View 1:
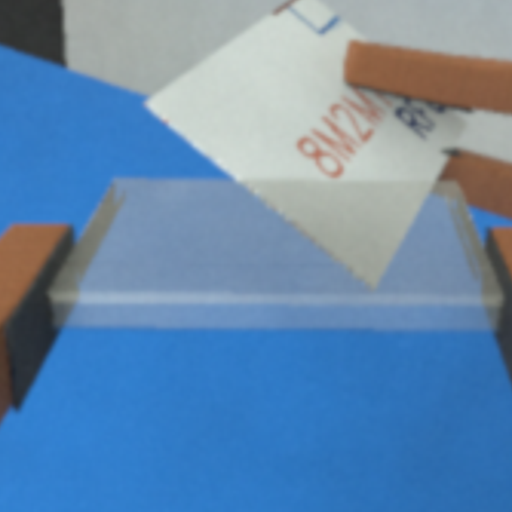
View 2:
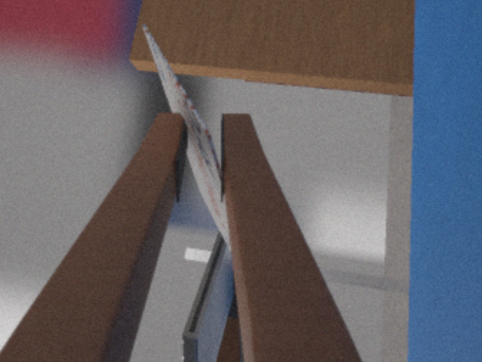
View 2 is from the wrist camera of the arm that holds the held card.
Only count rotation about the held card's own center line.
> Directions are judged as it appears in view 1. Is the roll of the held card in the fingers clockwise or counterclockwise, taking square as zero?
clockwise
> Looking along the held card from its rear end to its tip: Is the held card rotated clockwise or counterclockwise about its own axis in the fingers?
counterclockwise
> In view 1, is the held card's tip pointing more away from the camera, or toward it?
toward
